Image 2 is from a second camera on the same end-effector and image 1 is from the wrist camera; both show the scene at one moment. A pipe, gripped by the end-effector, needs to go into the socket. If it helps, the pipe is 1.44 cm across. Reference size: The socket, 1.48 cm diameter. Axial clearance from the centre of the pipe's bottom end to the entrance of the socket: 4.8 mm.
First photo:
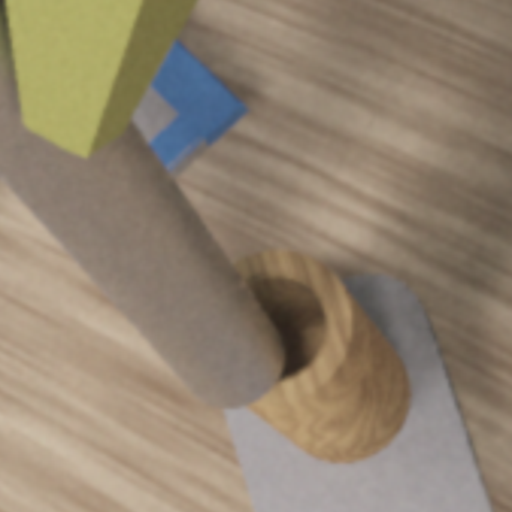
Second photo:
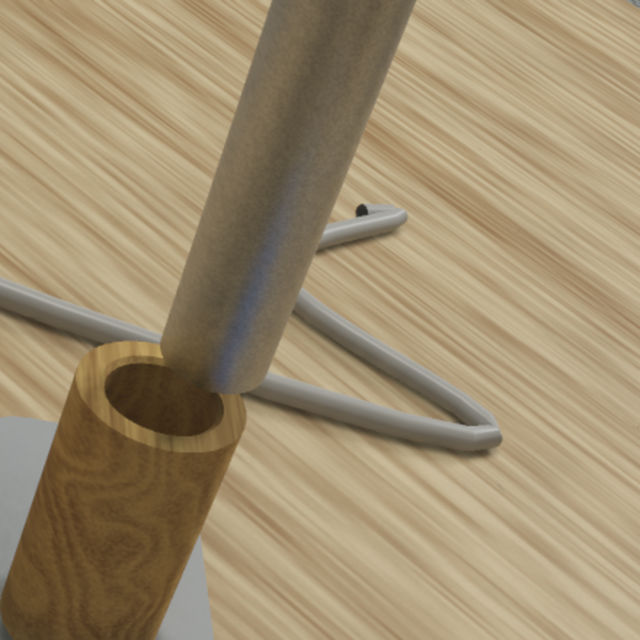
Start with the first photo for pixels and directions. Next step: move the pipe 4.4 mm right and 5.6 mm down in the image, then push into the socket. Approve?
Not yet. That move goes the wrong way. Tilt the pipe's back end 7 deg down in the image, pivoting on its tip. Move the pipe 4.4 mm right and 5.6 mm up in the image. Then slide it straight in.
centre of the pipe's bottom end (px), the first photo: [232, 359]
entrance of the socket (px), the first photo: [272, 326]
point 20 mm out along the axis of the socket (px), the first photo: [227, 283]
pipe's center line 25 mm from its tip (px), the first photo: [174, 283]
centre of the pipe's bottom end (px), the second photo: [214, 355]
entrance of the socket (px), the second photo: [163, 394]
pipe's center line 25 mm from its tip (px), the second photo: [269, 204]
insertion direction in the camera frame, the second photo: [-0.40, 0.76, 0.51]
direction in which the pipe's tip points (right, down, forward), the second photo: [-0.38, 0.69, 0.61]
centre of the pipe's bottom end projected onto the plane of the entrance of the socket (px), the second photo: [203, 383]
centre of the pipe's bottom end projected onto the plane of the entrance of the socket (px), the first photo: [243, 368]
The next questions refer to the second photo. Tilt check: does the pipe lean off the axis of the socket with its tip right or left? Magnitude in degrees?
1 deg right
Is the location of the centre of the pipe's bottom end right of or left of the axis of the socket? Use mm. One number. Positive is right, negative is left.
4.3
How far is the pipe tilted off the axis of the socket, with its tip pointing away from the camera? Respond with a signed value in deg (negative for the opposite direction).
7
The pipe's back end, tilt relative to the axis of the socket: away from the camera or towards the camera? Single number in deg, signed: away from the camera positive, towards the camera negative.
-7
